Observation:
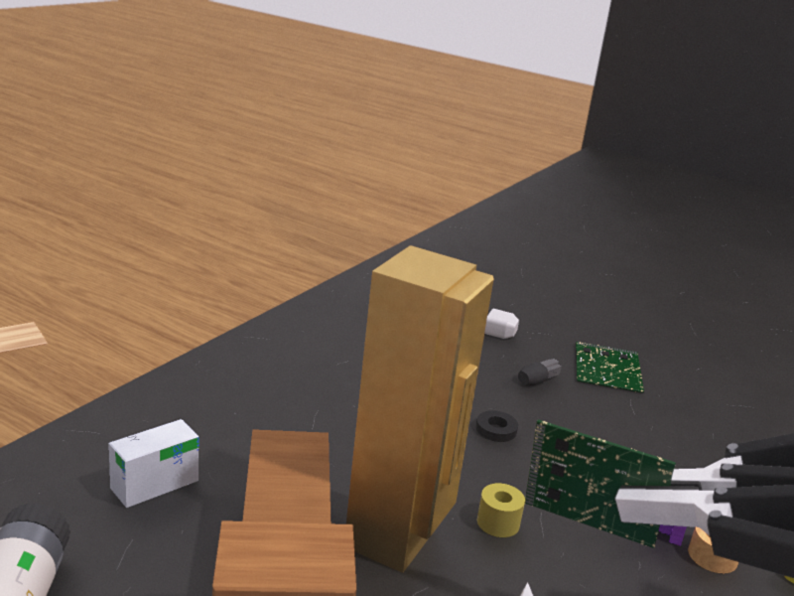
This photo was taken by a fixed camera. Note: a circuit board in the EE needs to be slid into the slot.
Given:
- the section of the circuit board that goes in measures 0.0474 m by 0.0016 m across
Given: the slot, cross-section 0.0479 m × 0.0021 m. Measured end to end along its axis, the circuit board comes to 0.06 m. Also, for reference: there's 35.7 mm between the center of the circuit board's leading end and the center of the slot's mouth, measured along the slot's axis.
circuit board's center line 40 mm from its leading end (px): [618, 491]
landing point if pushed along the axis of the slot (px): [458, 435]
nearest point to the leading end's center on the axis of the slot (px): [534, 453]
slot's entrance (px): [463, 427]
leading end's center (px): [530, 462]
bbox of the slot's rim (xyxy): [455, 382, 471, 469]
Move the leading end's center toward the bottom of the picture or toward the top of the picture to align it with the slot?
up
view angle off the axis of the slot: 75 deg
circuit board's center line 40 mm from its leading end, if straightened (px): [617, 494]
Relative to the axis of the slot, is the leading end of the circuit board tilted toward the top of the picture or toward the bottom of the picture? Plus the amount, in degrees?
down, 2 deg
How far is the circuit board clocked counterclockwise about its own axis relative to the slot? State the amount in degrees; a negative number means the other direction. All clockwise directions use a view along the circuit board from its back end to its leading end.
5
